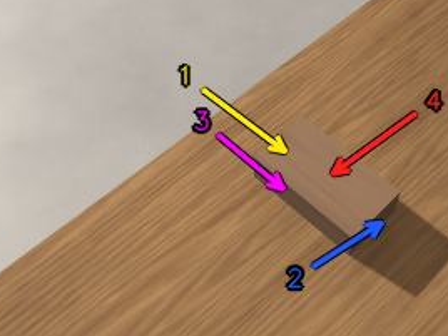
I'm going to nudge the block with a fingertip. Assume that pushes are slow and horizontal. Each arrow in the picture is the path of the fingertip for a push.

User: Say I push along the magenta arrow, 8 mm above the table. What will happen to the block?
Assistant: It slides, and turns counterclockwise by about 20° (seen from above).
